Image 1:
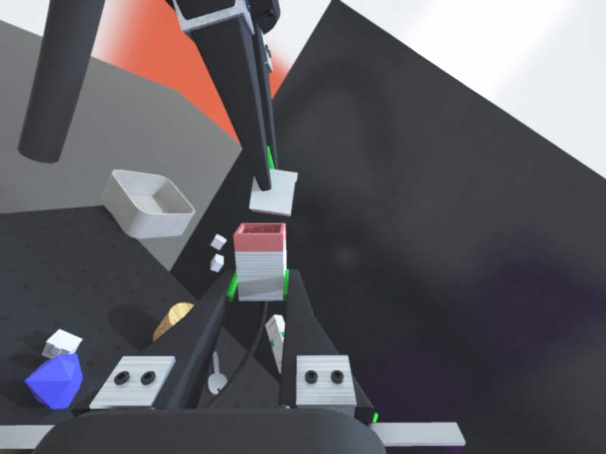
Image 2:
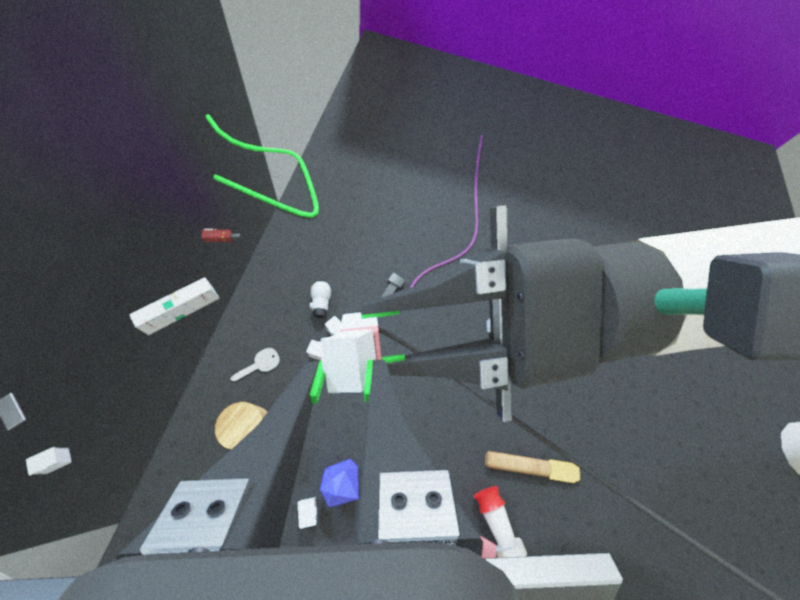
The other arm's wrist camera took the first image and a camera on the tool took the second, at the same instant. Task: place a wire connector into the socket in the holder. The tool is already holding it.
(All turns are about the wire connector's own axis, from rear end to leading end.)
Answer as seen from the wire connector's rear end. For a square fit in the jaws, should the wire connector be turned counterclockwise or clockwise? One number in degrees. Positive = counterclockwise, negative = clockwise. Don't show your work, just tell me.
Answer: -5
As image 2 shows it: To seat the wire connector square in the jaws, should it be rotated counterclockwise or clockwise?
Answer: Clockwise
